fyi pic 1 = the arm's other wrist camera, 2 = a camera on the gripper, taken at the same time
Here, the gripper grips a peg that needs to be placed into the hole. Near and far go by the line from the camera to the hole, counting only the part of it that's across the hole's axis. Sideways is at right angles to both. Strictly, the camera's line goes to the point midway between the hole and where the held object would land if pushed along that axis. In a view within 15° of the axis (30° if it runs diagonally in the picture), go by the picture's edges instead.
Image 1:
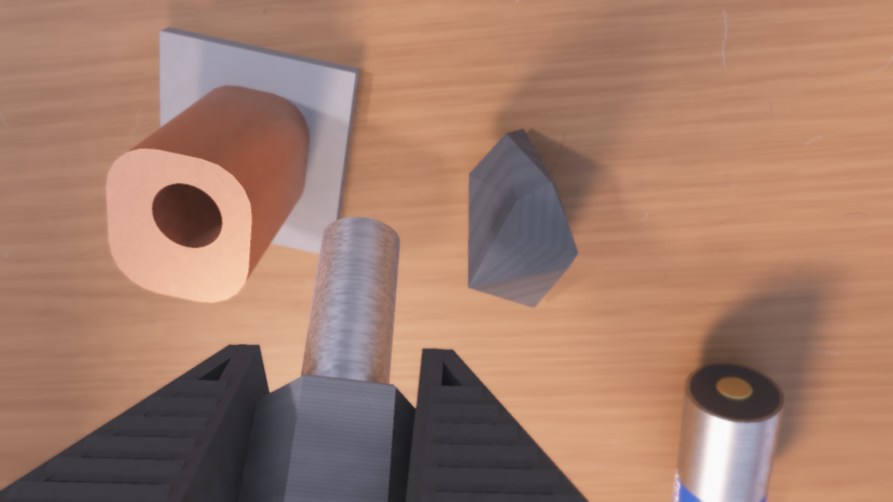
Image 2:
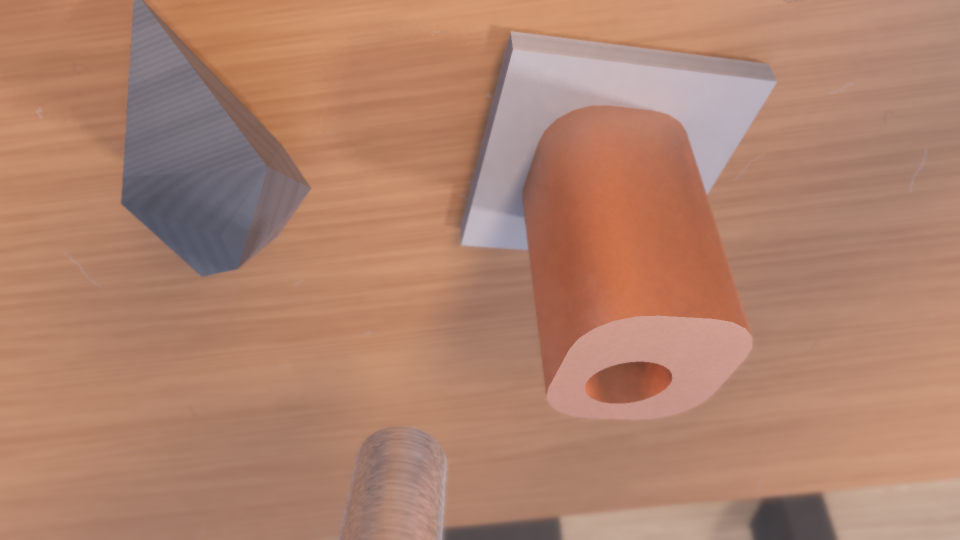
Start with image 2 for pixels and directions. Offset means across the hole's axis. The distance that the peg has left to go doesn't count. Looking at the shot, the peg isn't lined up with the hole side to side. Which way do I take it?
Right

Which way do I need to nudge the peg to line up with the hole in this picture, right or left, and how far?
Right, 37.5 mm

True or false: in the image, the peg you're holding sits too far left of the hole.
True

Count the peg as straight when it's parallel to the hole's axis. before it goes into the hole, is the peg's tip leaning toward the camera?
no

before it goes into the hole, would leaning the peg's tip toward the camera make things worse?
no
